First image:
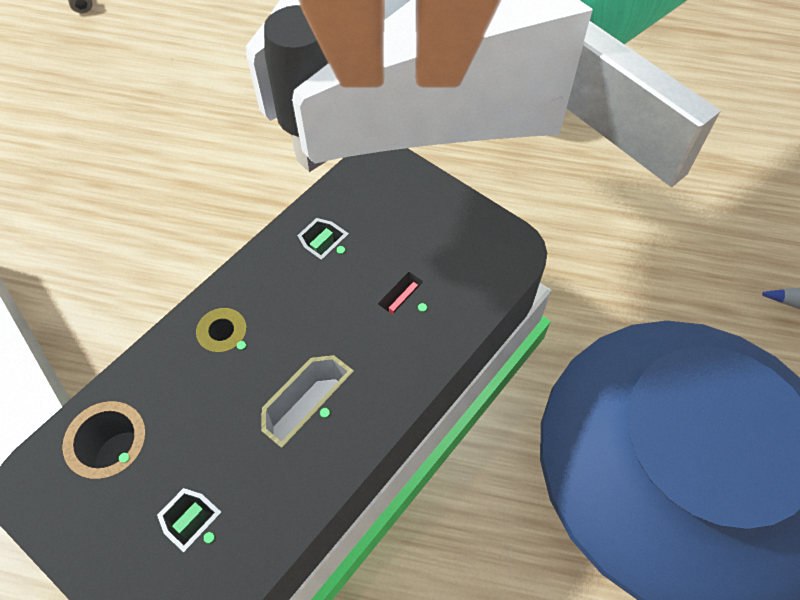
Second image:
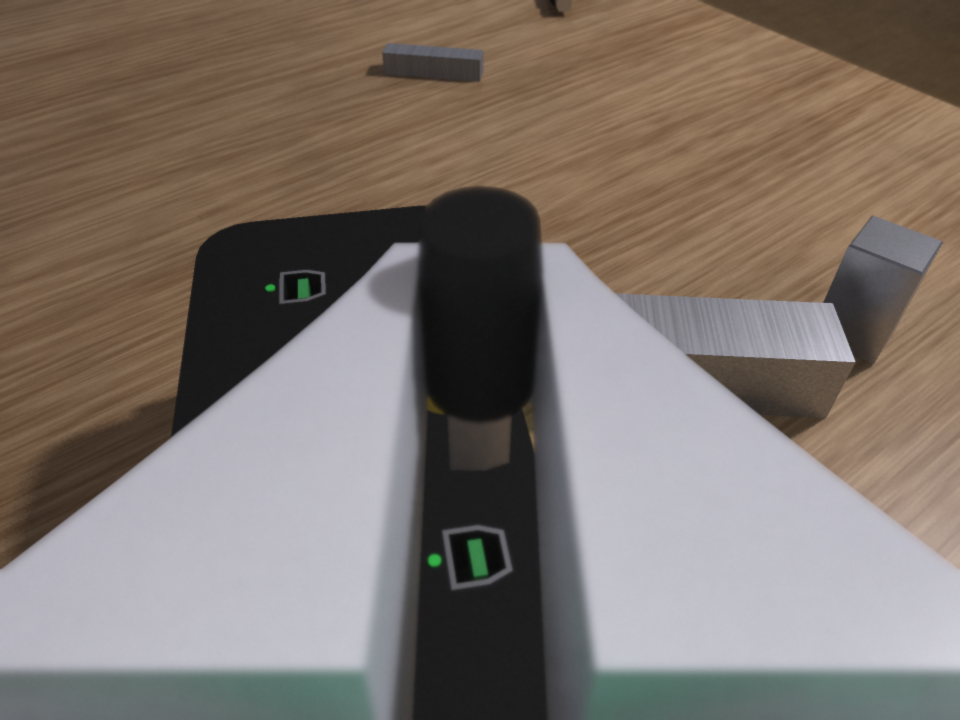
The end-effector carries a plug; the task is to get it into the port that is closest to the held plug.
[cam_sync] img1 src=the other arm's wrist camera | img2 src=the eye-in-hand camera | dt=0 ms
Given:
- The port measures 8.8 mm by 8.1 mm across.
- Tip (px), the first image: (313, 154)
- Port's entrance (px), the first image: (321, 236)
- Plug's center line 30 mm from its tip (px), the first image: (298, 47)
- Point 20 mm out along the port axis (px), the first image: (313, 187)
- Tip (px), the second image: (479, 445)
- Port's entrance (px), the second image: (477, 554)
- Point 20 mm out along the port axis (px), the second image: (477, 481)
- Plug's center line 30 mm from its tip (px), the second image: (480, 261)
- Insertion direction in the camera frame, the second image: [0.00, 0.69, 0.72]
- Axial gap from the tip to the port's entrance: 3.0 cm
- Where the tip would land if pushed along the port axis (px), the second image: (478, 562)
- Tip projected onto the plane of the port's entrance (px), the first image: (324, 233)
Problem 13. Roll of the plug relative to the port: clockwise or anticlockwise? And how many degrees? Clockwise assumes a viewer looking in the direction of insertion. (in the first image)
Clockwise, 10°
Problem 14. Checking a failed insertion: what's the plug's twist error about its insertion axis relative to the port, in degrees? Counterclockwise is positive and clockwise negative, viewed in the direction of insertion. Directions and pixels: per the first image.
-10°
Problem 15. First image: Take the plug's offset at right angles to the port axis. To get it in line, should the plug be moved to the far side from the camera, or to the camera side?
To the camera side, 1 mm.
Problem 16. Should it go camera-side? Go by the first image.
Yes.
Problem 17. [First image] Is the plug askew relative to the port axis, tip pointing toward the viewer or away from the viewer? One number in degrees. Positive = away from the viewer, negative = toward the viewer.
0
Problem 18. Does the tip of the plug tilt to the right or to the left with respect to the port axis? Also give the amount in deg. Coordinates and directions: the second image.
0°
